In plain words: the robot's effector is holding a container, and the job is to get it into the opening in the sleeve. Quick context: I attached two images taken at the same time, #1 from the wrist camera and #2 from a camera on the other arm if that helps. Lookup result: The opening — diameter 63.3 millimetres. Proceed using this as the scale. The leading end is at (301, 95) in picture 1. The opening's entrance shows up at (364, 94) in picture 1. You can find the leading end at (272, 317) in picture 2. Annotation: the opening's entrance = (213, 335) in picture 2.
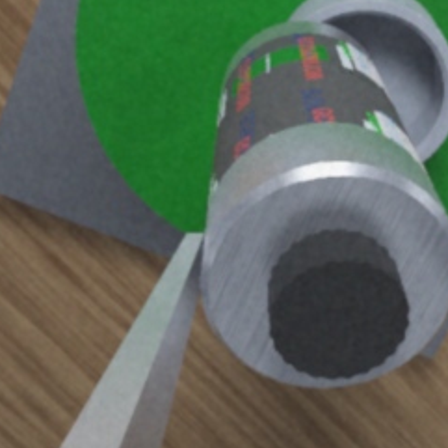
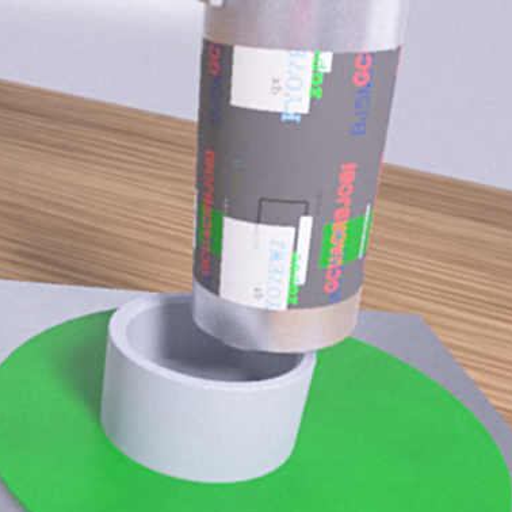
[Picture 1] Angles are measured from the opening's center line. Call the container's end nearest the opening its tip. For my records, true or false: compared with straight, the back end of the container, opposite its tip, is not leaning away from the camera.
False
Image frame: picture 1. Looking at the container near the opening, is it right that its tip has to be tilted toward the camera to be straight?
No
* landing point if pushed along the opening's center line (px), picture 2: (269, 328)
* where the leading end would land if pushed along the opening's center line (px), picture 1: (301, 91)
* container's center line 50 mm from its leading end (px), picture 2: (285, 183)
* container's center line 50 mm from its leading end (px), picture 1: (310, 153)
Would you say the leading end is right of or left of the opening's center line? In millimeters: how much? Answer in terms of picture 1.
left, 24.6 mm
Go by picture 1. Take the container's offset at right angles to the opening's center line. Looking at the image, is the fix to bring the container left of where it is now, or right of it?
The fix is to bring it right.
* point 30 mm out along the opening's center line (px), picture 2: (226, 257)
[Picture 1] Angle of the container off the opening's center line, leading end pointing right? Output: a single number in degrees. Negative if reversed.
-6
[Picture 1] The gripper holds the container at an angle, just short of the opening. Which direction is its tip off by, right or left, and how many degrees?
Left, 6 degrees
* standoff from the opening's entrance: 4.6 mm
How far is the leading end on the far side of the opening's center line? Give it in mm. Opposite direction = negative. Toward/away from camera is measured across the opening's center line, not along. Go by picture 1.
-1.4
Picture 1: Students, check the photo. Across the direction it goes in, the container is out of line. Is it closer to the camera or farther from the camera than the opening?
Closer
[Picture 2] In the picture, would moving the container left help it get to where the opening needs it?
Yes
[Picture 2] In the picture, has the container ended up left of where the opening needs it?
No
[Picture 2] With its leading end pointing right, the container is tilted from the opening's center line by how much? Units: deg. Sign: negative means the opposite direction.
6
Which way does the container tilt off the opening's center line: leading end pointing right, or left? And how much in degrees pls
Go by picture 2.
right, 6°
